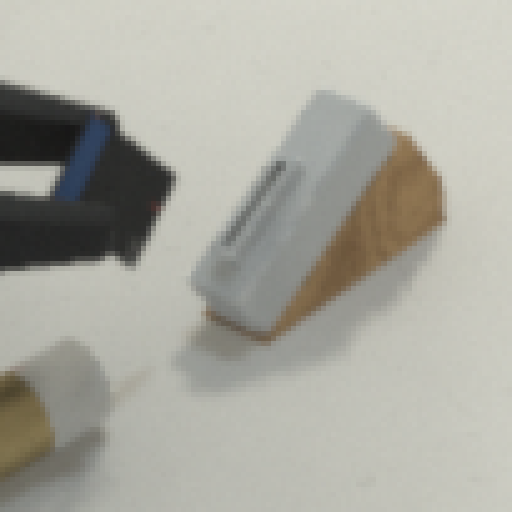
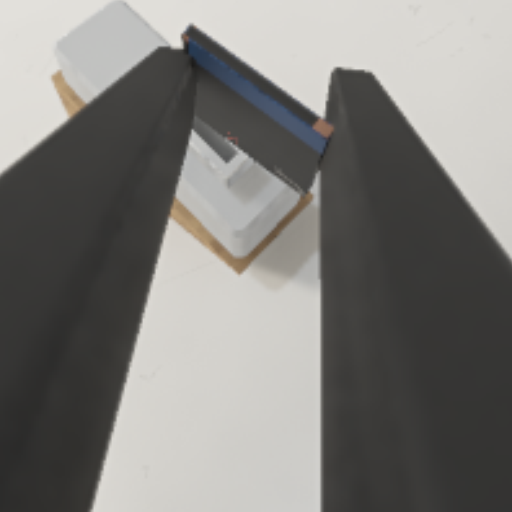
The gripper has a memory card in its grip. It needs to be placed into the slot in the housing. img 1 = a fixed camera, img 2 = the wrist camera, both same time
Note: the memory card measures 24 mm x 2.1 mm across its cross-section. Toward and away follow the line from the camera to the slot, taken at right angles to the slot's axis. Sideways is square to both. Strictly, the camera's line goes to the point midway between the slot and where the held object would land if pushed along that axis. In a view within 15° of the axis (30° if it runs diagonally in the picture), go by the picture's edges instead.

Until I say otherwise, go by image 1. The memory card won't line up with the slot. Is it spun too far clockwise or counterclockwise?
It's spun 8° too far counterclockwise.

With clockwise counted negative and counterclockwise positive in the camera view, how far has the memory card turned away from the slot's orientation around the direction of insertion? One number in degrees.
+8°

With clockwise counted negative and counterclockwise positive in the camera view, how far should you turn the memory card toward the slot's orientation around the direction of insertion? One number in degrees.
-8°

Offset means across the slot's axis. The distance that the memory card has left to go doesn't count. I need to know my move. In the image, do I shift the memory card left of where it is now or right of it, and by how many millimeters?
Right of it, 20 mm

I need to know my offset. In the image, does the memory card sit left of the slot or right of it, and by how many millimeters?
Left of it, 20 mm

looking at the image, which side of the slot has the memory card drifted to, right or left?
left

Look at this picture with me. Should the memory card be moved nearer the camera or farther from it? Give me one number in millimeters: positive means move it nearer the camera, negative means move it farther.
-3 mm

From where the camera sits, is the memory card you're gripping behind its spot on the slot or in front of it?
In front

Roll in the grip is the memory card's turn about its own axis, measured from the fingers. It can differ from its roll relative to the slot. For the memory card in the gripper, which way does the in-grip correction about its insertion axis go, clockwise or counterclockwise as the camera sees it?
counterclockwise

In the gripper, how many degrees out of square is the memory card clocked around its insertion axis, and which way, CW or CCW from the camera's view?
31° CW

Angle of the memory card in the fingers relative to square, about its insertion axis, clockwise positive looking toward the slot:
+31°

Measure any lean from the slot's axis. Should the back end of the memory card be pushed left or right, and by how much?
Right, 7°
